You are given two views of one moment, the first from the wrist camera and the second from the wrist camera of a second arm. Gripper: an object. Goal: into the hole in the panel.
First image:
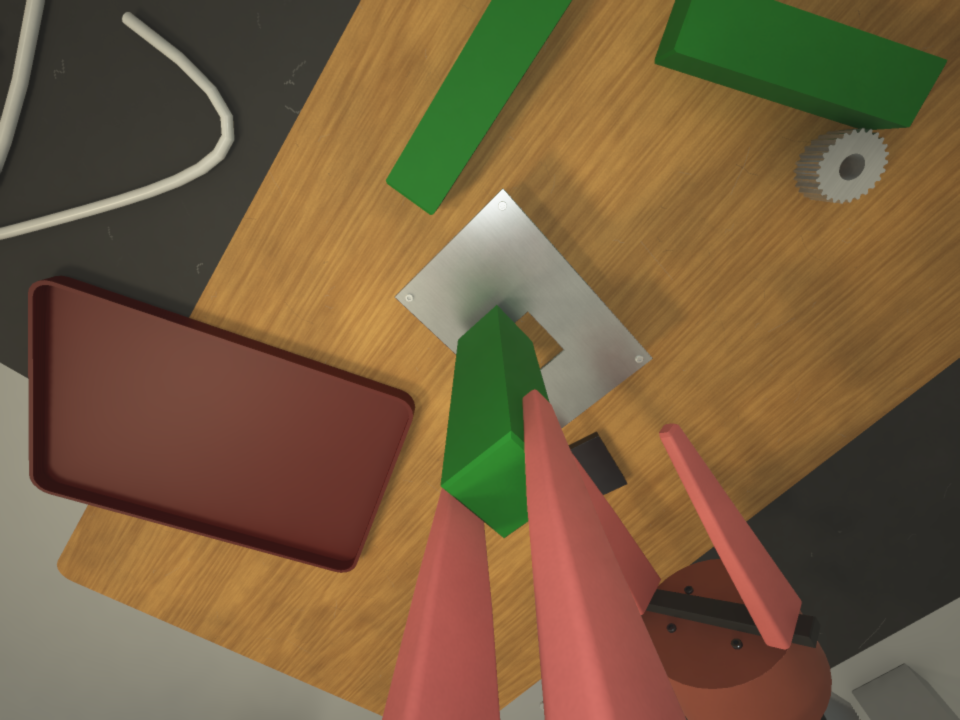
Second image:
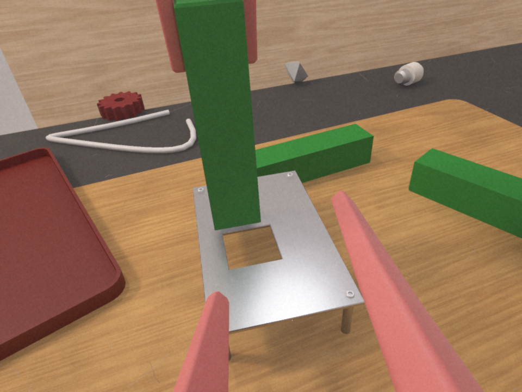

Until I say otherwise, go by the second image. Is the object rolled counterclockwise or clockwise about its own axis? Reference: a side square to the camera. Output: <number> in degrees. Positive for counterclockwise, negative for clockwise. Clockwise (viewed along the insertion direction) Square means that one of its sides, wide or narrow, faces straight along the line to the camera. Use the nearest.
3

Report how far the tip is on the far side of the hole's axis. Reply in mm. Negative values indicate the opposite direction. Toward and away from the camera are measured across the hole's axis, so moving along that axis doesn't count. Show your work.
The second image: tip at (234, 213), hole at (250, 245)
The first image: tip at (495, 339), hole at (525, 349)
Let g be the gap along the axis, d the offset away from the second image's camera, and s the offset to the right in the second image
s ≈ -7.0 mm
In the second image it looks 19.8 mm out along the axis: 0.71 g + 0.7 d + 0.02 s = 19.8
In the first image it looks -8.2 mm out along the axis: 0.39 g - 0.84 d - 0.38 s = -8.2
Solving: g = 10.5 mm, d = 17.8 mm
Answer: 17.8

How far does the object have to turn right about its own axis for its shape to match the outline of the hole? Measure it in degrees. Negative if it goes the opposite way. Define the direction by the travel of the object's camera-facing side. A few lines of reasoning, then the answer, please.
Across its tip, its midline runs from (214, 216) to (254, 209)
Matched to the hole, that would run from (214, 216) to (254, 209)
So it's rolled about 0°
Answer: 0
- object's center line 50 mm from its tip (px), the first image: (498, 384)
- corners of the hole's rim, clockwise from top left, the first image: (486, 348), (527, 312), (564, 349), (523, 383)
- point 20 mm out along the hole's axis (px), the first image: (529, 364)
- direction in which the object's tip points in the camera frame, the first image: [0.00, -0.40, 0.91]
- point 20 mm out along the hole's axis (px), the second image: (248, 218)
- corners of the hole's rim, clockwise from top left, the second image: (222, 233), (270, 224), (282, 258), (229, 269)
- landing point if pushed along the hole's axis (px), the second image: (236, 226)
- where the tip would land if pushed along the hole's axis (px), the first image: (494, 332)
